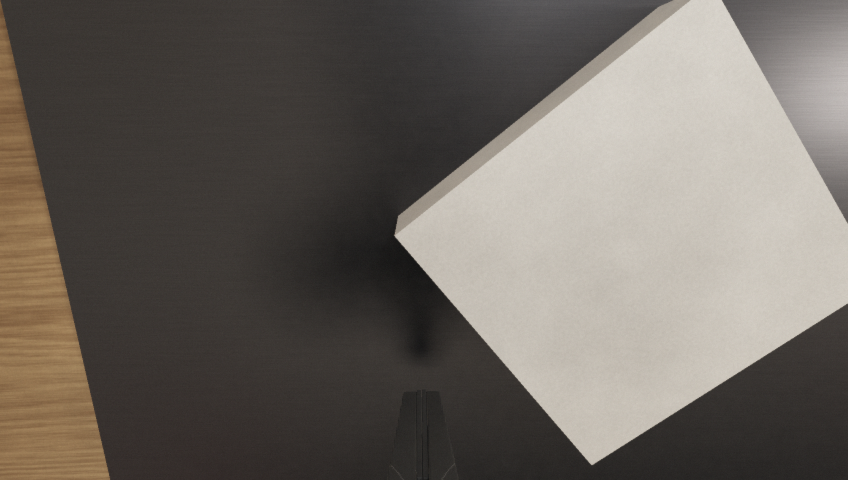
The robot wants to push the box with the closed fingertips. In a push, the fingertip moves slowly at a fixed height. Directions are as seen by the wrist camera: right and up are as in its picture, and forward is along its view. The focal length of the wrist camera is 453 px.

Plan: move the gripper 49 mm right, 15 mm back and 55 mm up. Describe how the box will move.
It slides, and turns clockwise by about 20° (seen from above).

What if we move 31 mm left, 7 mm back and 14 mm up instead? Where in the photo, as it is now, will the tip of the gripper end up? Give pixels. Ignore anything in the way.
(315, 359)
